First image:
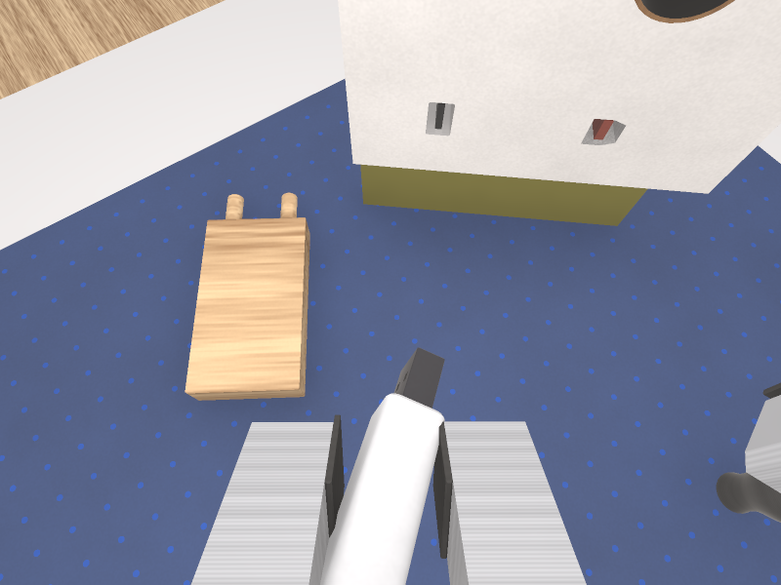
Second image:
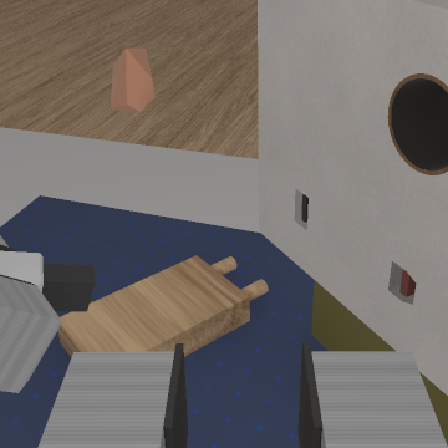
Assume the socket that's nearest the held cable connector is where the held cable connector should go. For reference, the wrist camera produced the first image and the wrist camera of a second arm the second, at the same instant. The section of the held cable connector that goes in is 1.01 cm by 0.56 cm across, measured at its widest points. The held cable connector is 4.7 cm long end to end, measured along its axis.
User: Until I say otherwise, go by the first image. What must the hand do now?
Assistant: Tilt the held cable connector's rear end 10° right and 19° farther from the camera, pivoting on its tip. Twist it 14° counterclockwise, as seen from its rear end. Move the held cable connector 2.0 mm closer to the camera. Then push it straight in.
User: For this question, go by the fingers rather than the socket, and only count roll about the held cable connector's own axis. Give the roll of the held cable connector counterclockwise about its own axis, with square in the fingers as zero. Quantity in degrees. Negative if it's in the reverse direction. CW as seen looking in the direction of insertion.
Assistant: -18
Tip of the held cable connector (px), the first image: (422, 364)
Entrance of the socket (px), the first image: (439, 119)
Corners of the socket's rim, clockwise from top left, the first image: (428, 102), (455, 104), (449, 136), (425, 134)
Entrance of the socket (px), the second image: (301, 209)
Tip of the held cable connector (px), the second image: (90, 288)
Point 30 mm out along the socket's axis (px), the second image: (203, 242)
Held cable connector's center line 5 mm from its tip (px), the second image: (68, 288)
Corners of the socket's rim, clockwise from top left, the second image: (295, 188), (308, 197), (307, 230), (294, 220)
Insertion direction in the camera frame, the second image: [0.86, -0.26, 0.44]
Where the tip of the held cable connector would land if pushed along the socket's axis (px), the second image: (301, 215)
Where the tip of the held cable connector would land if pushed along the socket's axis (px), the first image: (439, 125)
